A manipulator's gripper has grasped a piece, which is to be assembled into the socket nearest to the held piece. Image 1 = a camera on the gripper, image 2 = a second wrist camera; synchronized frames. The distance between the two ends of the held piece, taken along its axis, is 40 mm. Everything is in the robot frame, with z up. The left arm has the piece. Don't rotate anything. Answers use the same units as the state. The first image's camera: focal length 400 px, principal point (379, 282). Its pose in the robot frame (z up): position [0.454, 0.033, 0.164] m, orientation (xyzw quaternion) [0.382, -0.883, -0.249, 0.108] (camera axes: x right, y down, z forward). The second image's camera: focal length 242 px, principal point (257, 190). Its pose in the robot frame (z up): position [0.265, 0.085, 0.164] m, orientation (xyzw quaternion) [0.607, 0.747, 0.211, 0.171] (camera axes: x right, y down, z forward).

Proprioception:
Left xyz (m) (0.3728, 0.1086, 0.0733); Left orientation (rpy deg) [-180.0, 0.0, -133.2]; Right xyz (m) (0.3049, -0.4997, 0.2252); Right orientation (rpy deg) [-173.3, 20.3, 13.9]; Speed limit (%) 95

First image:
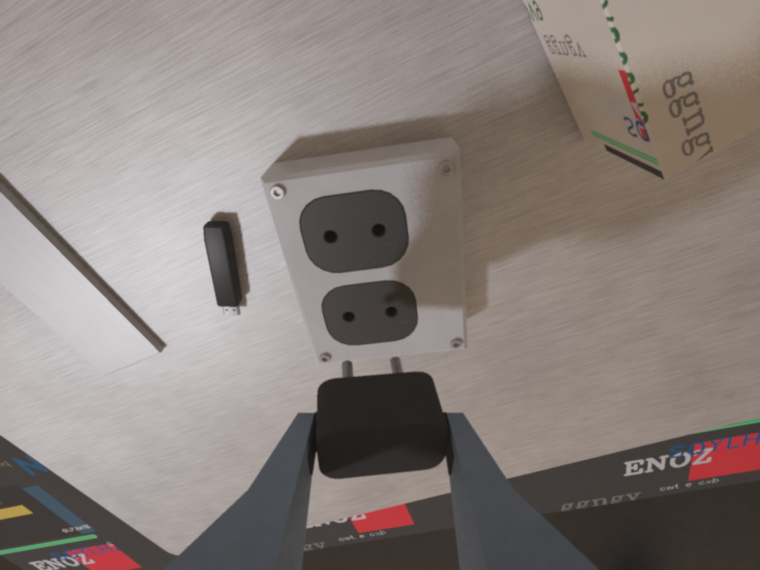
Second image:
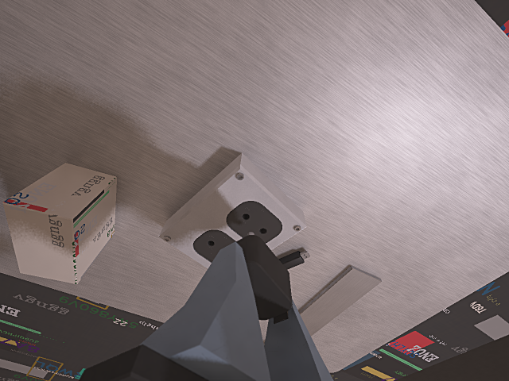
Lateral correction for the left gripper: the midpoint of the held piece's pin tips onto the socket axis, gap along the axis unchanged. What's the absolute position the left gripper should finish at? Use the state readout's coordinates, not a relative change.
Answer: (0.3768, 0.1059, 0.0733)

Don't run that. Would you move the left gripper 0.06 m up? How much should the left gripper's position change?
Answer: (0.0000, 0.0000, 0.0600)
